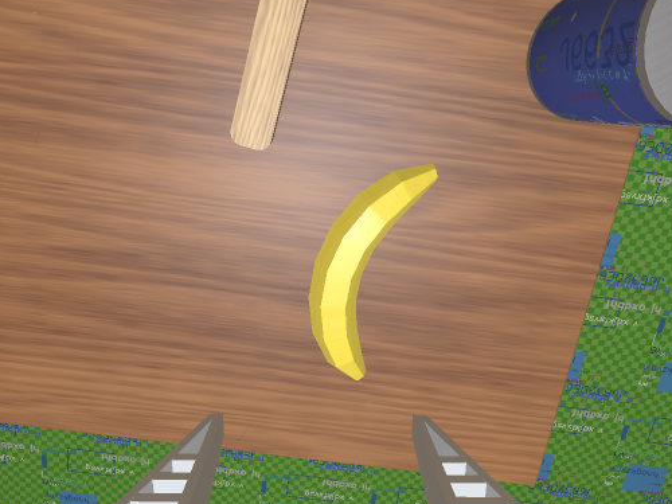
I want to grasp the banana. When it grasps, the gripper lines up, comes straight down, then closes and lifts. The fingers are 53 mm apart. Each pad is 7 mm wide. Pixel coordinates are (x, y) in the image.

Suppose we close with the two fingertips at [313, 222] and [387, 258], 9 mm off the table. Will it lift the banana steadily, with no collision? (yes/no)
yes
